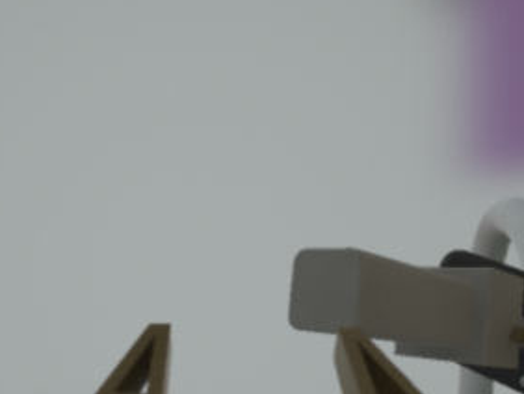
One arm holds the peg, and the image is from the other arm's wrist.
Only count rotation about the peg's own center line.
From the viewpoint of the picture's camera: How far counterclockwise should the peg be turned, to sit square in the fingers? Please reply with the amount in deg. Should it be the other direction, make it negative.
-19
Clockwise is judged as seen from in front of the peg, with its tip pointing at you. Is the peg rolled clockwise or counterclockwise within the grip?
counterclockwise
